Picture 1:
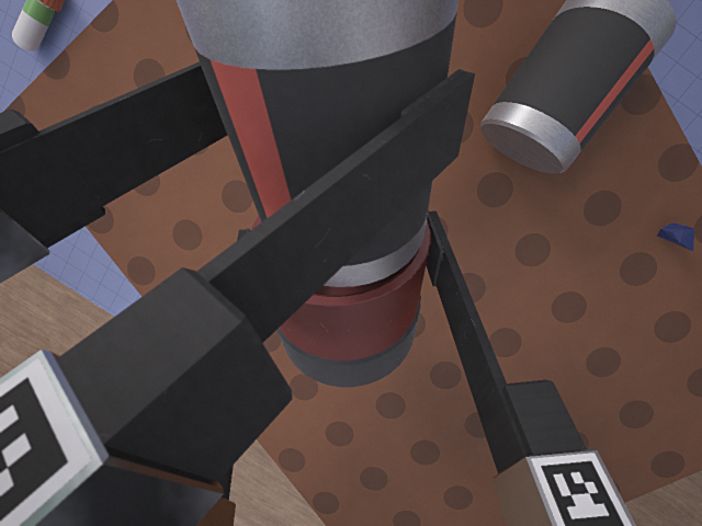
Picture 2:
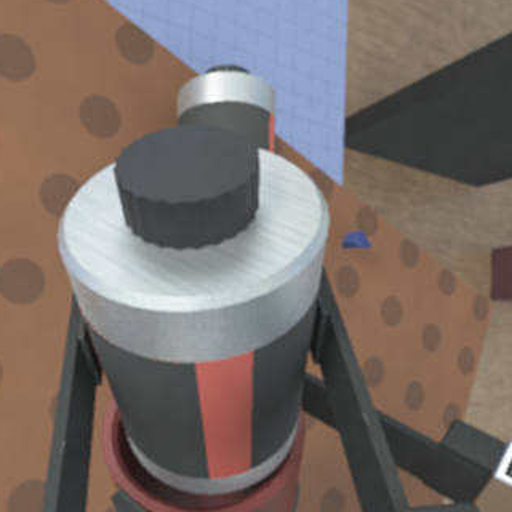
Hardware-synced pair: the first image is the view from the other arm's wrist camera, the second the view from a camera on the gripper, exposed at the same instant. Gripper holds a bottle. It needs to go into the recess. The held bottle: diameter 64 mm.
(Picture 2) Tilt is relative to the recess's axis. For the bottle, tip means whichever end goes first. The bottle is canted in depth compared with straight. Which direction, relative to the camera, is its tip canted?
Away from the camera

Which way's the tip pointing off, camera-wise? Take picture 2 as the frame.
Away from the camera.

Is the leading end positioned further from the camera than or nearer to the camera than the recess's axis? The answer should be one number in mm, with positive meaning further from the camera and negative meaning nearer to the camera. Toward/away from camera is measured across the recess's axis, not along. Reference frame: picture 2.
1.0

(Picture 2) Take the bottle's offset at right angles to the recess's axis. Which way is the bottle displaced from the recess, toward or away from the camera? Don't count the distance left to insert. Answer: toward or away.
away

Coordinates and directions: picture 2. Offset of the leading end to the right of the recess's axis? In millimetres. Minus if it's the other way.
3.8
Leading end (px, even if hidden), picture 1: [346, 226]
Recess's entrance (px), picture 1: [338, 229]
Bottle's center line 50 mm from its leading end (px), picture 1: [333, 110]
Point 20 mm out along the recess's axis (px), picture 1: [334, 191]
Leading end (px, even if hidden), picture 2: [211, 413]
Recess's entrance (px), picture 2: [202, 421]
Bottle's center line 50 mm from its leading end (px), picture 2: [202, 326]
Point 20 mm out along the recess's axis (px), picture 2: [198, 390]
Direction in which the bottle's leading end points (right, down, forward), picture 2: [0.08, 0.66, 0.75]
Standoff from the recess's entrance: 3.0 mm
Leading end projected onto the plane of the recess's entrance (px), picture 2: [211, 418]
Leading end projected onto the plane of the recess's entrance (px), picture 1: [346, 231]

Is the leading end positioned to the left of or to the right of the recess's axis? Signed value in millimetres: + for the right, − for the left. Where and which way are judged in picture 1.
3.4
